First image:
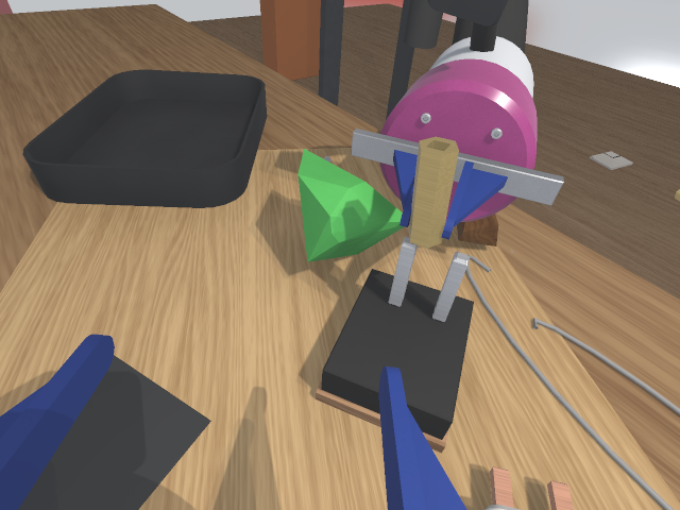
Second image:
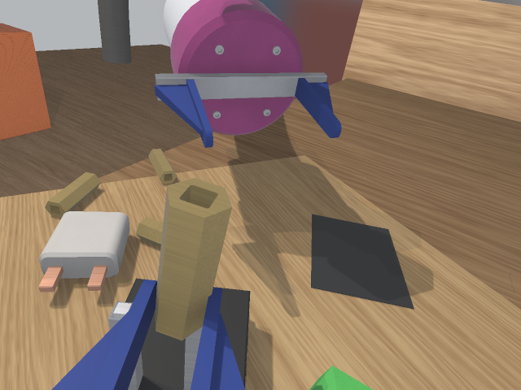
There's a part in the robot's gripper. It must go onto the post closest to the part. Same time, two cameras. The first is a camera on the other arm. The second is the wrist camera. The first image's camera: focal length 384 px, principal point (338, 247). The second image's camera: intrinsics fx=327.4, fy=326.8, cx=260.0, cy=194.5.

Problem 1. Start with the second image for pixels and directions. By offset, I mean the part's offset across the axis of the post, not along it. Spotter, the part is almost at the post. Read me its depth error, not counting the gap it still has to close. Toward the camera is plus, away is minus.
+1.6 mm
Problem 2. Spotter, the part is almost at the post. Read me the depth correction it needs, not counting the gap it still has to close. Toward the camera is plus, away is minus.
-1.6 mm
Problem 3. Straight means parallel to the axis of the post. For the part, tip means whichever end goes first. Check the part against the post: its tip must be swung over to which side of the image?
Right
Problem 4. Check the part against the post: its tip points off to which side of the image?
Left
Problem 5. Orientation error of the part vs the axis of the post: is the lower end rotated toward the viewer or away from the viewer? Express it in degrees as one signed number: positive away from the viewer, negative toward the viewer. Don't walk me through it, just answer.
1
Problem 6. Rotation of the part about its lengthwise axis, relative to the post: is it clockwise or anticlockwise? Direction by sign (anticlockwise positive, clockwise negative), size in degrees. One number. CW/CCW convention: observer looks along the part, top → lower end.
-12
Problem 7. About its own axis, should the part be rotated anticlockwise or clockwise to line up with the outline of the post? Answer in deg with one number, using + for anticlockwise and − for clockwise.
12
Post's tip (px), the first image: (410, 241)
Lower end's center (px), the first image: (424, 237)
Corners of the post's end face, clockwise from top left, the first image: (406, 235), (417, 239), (415, 246), (403, 242)
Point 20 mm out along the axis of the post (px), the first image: (420, 203)
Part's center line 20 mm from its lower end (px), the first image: (430, 198)
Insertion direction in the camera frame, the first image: [-0.06, 0.74, 0.67]
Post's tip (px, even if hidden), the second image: (198, 316)
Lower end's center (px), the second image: (179, 317)
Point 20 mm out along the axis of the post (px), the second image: (201, 267)
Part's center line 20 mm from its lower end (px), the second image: (187, 267)
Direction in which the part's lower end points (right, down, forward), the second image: [-0.23, 0.82, 0.52]
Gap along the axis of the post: 1.9 mm
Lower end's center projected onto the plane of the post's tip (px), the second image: (179, 321)
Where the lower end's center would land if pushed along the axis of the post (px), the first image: (423, 241)
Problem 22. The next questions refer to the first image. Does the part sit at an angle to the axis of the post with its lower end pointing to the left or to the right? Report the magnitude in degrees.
5 degrees right
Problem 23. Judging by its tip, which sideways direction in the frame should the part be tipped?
Left
